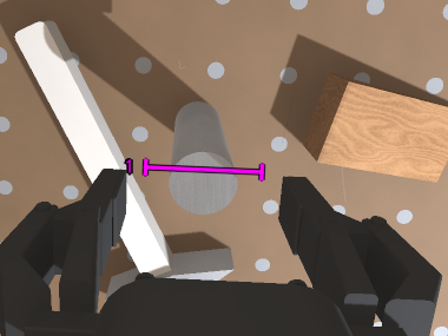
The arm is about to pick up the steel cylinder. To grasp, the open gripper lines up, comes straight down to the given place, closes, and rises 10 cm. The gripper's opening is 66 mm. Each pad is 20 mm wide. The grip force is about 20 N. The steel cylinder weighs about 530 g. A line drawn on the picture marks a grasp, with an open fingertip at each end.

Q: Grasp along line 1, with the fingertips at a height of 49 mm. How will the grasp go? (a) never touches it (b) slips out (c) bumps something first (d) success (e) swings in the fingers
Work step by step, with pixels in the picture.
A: Open fingertips: [145, 167] and [261, 172]
Way in: clear.
The fingers overlap it by 42 mm from their tips.
Width at the pads: 30 mm
Once gripped, the pads press on it about 10° from head-on.
Weight: about 530 g
Center of mass: [199, 147], 10 mm horizontally from the middle of where it's gripped
The pads can hold that.
Answer: d
